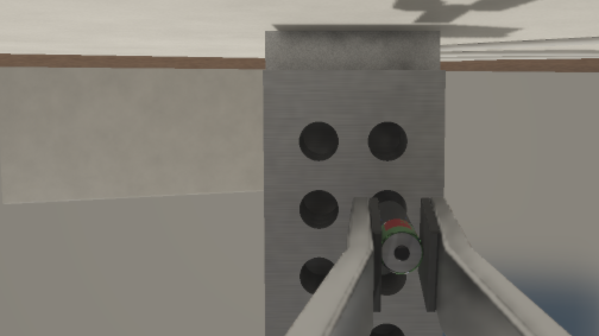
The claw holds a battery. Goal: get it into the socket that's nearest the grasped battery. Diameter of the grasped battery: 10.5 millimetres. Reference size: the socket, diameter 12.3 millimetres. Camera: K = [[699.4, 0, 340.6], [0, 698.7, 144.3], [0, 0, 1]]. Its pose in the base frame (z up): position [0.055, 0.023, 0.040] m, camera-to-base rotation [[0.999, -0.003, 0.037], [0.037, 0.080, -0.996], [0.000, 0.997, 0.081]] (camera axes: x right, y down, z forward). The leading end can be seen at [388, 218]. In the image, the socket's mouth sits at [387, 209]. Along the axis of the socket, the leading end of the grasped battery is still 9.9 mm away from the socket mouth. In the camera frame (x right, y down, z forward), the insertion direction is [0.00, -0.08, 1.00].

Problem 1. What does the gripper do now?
Move the battery 0.9 mm up in the image. Then guide it straight in.

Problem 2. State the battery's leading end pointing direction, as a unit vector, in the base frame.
[0.04, -1.00, 0.00]

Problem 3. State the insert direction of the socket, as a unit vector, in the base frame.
[0.04, -1.00, 0.00]

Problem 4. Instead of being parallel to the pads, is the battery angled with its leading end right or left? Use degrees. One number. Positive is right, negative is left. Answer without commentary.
0

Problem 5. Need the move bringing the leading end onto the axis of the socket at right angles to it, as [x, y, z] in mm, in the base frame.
[0.2, 0.0, -0.9]

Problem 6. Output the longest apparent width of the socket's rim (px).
39

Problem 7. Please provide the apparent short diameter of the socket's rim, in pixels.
39

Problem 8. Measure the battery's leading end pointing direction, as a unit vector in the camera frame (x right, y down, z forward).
[0.00, -0.08, 1.00]

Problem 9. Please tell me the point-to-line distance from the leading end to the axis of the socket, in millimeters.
0.9
